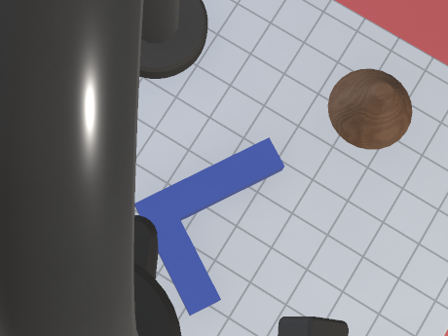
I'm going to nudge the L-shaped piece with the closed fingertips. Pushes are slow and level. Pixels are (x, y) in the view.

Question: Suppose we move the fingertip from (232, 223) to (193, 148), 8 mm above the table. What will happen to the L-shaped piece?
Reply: It slides, and turns counterclockwise by about 40° (seen from above).
